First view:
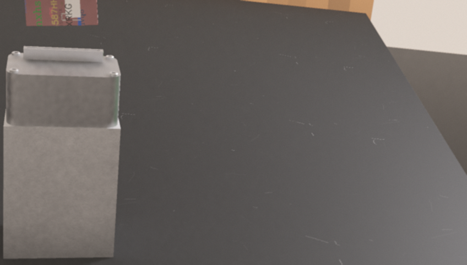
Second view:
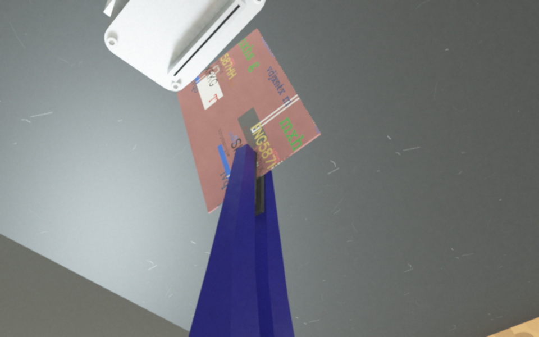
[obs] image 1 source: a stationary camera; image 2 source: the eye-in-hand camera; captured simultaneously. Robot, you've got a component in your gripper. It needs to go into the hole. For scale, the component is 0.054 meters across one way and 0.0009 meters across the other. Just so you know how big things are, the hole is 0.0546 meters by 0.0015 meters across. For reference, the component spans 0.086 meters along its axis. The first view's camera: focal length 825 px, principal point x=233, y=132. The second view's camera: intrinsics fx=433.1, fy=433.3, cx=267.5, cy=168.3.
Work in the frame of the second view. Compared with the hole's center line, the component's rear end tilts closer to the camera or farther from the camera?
farther
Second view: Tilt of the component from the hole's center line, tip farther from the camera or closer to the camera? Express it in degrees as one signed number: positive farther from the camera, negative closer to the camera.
-2
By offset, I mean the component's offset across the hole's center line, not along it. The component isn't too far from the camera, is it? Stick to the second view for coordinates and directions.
Yes, it is.
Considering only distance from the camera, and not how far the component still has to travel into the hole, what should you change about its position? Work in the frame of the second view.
Move it closer to the camera
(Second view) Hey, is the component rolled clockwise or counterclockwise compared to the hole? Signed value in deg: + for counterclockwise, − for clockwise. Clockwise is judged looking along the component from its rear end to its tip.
-10
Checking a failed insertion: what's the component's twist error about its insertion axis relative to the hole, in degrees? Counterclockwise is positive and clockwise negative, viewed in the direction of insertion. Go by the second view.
-10°
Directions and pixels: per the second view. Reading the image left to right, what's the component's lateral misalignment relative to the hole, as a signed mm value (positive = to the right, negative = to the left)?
+4.8 mm
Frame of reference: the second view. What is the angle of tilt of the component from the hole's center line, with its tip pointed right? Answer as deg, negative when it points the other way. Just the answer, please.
-9
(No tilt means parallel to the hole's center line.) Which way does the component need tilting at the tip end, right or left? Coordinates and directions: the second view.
Right
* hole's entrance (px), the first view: x=63, y=49
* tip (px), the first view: x=62, y=25
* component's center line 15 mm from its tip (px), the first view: x=61, y=5
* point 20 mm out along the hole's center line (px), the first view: x=64, y=23
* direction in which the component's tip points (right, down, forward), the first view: [0.01, 0.96, 0.26]
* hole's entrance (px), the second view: x=205, y=42
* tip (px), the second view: x=216, y=61
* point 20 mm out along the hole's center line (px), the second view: x=206, y=60
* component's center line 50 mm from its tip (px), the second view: x=239, y=119
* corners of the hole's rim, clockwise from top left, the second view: x=237, y=5, x=239, y=7, x=175, y=75, x=173, y=74
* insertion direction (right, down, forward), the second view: [-0.14, -0.67, 0.72]
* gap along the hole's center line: 16.8 mm
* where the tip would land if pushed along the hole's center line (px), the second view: x=214, y=46
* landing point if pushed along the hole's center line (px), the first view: x=61, y=46
